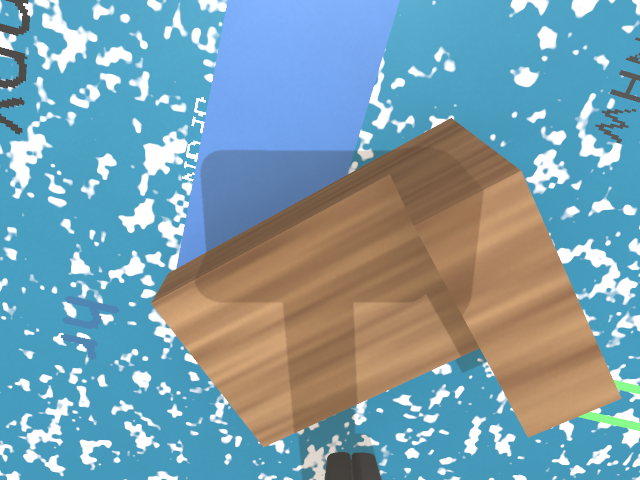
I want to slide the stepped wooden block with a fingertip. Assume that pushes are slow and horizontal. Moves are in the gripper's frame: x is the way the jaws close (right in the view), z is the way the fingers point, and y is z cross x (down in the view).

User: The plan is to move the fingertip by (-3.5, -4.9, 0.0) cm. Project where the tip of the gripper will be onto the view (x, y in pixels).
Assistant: (202, 291)

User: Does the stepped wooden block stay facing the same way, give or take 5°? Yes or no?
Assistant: No

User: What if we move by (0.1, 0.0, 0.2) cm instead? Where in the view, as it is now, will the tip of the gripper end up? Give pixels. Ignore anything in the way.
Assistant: (354, 458)
